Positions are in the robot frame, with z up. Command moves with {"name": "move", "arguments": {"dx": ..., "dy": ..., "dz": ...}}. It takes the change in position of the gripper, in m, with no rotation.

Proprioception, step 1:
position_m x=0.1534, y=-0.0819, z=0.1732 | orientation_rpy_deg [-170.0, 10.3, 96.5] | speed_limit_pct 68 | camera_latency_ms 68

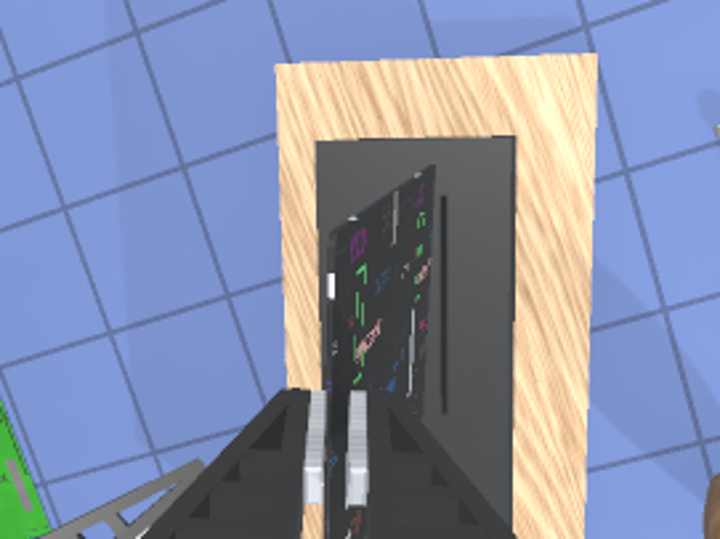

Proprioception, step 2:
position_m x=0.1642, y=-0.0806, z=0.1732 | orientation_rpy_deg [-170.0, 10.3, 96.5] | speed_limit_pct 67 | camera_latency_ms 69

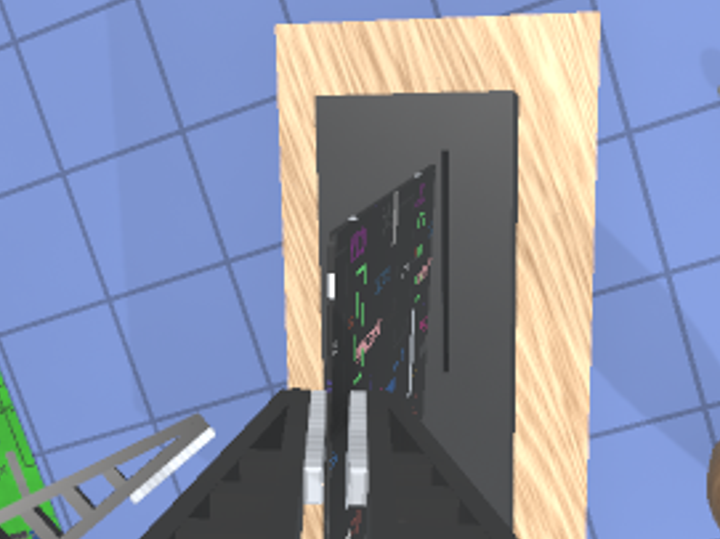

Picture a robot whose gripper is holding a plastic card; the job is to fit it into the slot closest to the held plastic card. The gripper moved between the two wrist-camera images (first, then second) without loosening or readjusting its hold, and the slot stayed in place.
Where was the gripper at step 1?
x=0.1534, y=-0.0819, z=0.1732
